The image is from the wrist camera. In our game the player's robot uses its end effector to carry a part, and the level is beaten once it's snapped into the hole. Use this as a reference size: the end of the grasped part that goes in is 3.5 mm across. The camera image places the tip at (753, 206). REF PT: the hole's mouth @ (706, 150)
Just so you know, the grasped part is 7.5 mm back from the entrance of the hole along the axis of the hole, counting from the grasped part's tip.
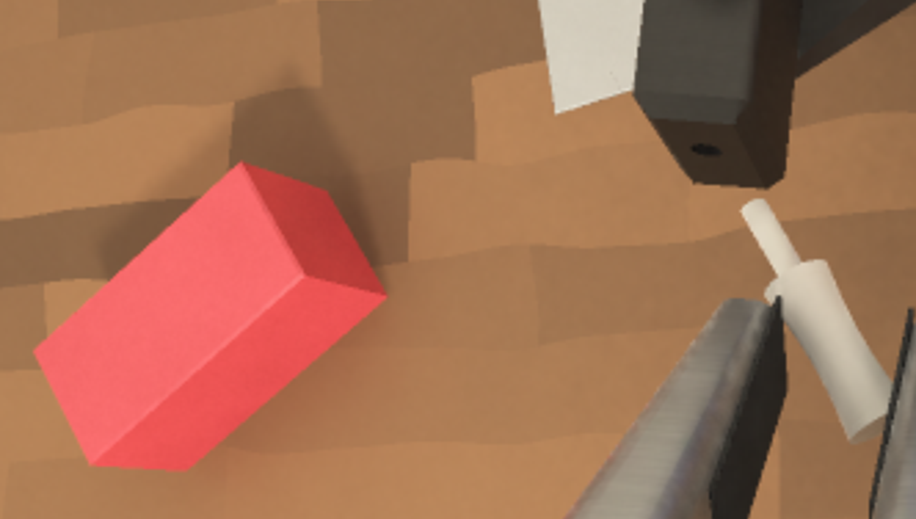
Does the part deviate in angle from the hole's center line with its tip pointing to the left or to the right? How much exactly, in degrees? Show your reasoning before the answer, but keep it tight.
Tip at (753, 206)
30 mm back along its center line: (868, 402)
If it were straight, that would be at (729, 435)
The difference has a component of 132.3 px to the right
At about 8.14 px/mm, that's 132.3 / 8.14 = 16.3 mm
Its back end leans asin(16.3 / 30) = 33° that way, so its tip points to the left
Answer: 33° left
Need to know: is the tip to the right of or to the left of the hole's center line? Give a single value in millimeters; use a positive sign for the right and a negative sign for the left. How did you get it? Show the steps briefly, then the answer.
Tip at (753, 206), hole at (706, 150)
Gap along the axis ≈ 7.5 mm
Pushed straight in, it lands at (759, 151)
Its miss has a component of 52.2 px to the right
Scale that way ≈ 8.01 px/mm
Offset = 52.2 / 8.01 = 6.5 mm
Answer: +6.5
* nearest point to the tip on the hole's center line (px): (700, 205)
